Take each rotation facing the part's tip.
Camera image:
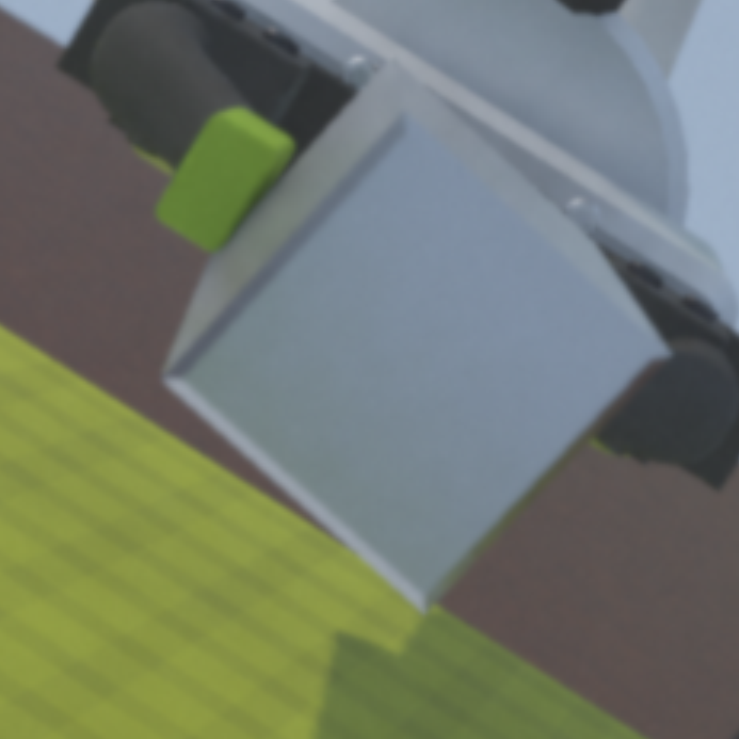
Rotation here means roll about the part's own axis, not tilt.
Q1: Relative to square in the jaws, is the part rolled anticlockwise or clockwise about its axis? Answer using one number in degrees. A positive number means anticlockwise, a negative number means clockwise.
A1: -10
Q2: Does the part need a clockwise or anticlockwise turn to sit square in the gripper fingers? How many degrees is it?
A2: 10° anticlockwise
